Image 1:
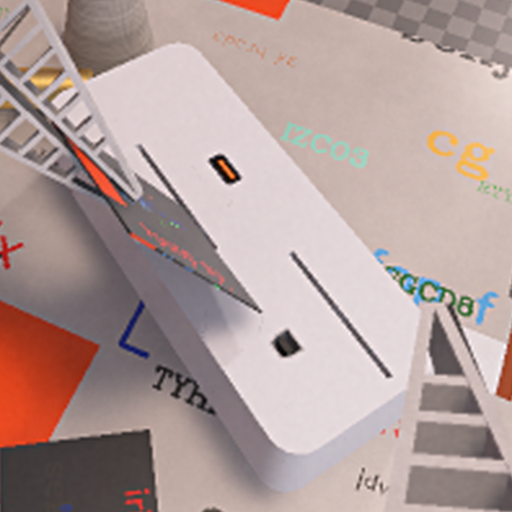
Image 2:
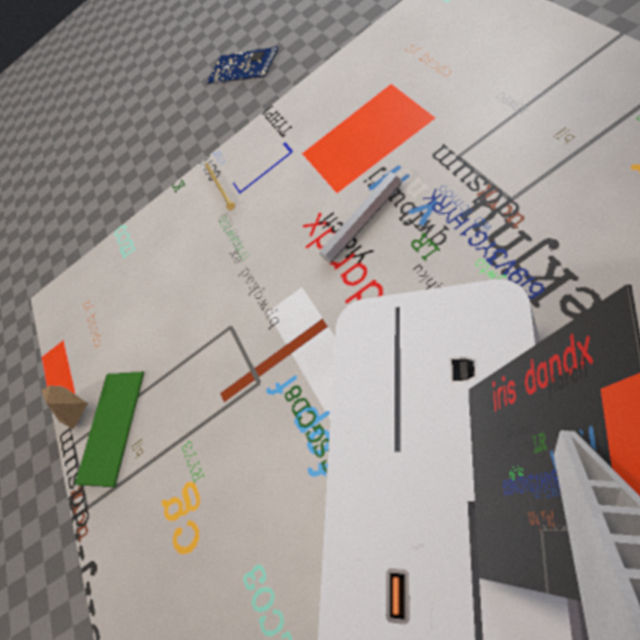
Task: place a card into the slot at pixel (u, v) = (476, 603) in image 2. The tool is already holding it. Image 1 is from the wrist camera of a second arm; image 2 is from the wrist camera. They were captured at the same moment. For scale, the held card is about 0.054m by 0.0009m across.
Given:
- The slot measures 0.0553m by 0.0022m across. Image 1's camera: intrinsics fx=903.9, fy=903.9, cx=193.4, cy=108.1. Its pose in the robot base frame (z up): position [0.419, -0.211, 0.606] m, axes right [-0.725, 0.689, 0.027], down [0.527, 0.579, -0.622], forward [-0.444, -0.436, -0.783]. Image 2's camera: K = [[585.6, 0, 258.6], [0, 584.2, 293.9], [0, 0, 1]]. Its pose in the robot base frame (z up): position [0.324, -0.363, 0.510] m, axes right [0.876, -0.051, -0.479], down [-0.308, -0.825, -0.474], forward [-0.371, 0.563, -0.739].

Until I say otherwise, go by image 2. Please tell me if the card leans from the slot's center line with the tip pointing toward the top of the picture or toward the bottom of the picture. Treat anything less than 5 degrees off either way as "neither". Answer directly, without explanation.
Up

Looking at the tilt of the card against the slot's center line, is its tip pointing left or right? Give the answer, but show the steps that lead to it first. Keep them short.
Tip at (474, 478)
50 mm back along its center line: (552, 460)
If it were straight, that would be at (430, 427)
The difference has a component of 108.8 px right
At about 4.61 px/mm, that's 108.8 / 4.61 = 23.6 mm
Its rear end leans asin(23.6 / 50) = 28° that way, so its tip points left
Answer: Left

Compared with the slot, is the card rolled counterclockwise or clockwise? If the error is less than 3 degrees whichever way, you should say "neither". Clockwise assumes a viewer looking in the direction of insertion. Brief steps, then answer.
Across its tip, its midline runs from (469, 393) to (480, 573)
Matched to the slot, that would run from (470, 394) to (479, 573)
So it's rolled about 0°
Answer: neither

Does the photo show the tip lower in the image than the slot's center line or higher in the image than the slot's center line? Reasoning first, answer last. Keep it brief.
Tip at (474, 478), slot at (476, 603)
Gap along the axis ≈ 5.1 mm
Pushed straight in, it lands at (477, 482)
Its miss has a component of 120.5 px toward the top of the picture
Scale that way ≈ 3.72 px/mm
Offset = 120.5 / 3.72 = 32.4 mm
Answer: Higher
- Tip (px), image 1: (219, 257)
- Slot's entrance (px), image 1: (175, 195)
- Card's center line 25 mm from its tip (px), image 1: (186, 235)
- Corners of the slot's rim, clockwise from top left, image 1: (135, 146), (140, 143), (218, 248), (212, 251)
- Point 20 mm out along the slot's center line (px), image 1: (175, 164)
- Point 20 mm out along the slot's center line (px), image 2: (460, 596)
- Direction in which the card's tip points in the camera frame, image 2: [0.00, 0.37, 0.93]
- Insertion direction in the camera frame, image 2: [0.48, 0.47, 0.74]
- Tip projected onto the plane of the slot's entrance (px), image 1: (218, 264)

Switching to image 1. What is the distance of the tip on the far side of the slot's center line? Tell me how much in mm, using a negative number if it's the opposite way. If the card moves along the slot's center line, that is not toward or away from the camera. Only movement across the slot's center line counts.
-28.2

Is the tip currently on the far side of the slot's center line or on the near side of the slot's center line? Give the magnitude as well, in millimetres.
28.2 mm to the near side
